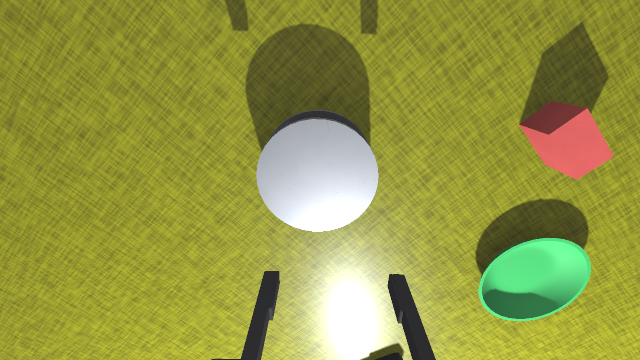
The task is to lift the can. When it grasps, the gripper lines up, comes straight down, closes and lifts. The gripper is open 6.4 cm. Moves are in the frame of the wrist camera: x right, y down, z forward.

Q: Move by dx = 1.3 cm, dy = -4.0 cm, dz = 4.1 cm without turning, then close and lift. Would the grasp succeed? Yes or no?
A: No
